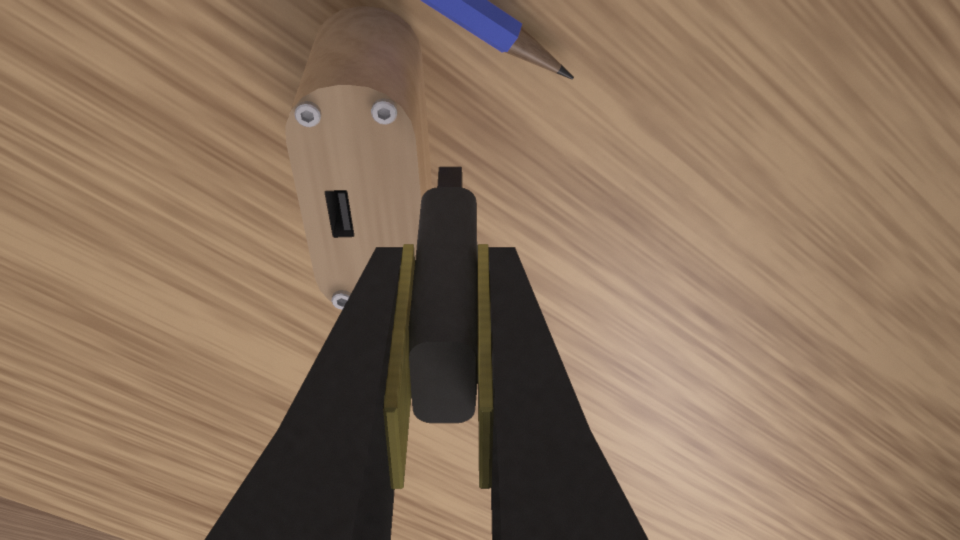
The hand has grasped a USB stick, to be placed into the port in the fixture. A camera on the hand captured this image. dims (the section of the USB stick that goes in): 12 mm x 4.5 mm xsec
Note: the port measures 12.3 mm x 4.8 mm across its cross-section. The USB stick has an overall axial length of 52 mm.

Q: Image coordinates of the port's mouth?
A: (339, 214)

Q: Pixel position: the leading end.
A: (450, 193)

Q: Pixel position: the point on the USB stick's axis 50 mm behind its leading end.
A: (443, 374)

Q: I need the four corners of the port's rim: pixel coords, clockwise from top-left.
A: (323, 190), (347, 189), (354, 237), (332, 237)

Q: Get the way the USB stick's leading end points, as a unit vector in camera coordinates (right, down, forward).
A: [-0.01, -0.60, 0.80]

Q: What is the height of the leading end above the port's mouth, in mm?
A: 9.4 mm

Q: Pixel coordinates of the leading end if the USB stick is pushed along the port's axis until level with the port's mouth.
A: (451, 167)

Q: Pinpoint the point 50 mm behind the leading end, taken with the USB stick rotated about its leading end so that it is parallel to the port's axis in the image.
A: (449, 387)

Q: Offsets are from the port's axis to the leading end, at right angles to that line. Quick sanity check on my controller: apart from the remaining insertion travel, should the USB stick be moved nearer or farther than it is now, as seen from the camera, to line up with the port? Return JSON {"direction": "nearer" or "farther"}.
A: {"direction": "farther"}

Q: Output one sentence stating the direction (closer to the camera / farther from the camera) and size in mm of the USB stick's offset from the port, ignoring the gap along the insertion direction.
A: The USB stick is 15.1 mm closer to the camera.

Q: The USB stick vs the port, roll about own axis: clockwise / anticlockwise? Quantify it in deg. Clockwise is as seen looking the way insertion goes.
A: Clockwise, 1.8 degrees

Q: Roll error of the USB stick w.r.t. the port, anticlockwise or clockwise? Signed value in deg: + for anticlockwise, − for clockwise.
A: -1.8

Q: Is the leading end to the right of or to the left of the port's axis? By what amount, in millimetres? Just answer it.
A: Right, 21.8 mm

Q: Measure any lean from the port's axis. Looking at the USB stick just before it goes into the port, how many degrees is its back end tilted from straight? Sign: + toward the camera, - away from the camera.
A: +2.9°

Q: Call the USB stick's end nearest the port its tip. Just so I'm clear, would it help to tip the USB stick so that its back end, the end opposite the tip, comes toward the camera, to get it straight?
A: No
